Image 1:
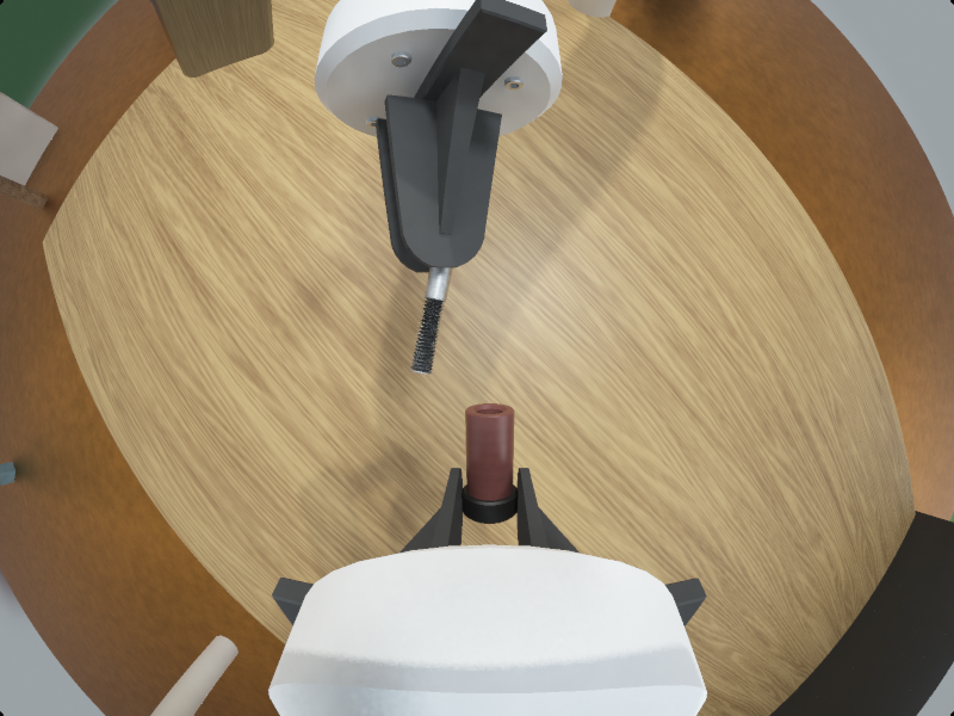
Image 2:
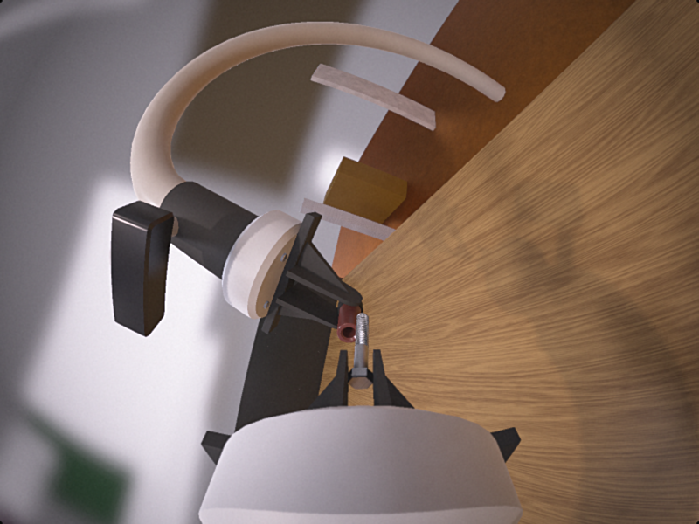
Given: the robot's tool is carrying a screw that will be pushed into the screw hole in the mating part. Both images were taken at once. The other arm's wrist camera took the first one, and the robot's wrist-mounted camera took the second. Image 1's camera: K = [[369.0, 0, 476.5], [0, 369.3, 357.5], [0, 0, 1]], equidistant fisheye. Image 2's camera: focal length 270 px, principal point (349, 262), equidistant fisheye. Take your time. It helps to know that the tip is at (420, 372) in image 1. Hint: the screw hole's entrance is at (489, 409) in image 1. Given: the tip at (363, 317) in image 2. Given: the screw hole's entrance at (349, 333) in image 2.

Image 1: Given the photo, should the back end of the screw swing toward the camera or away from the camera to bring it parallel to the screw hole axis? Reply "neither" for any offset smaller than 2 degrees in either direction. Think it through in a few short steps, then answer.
If it were straight, the screw would be seen about 80° from end-on
It's seen about 81° from end-on
Its back end leans 81 - 80 = 1° away from the camera, so its tip points toward the camera
Answer: neither
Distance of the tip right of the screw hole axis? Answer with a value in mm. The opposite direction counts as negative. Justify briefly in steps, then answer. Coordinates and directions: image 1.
Tip at (420, 372), screw hole at (489, 409)
Gap along the axis ≈ 10.2 mm
Pushed straight in, it lands at (422, 409)
Its miss has a component of 67.5 px left
Scale that way ≈ 3.77 px/mm
Offset = 67.5 / 3.77 = 17.9 mm
Answer: -17.9
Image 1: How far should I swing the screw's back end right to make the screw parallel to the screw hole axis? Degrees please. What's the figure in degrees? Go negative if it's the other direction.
-12
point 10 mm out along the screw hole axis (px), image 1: (489, 372)
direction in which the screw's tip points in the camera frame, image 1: [-0.20, 0.98, 0.09]
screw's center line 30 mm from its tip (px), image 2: (360, 368)
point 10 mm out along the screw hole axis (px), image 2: (348, 344)
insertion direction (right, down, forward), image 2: [0.03, -0.33, 0.94]
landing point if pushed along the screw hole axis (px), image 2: (362, 306)
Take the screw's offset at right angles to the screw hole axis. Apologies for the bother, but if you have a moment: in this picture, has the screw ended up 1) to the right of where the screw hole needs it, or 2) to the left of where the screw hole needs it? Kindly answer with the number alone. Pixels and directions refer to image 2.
1
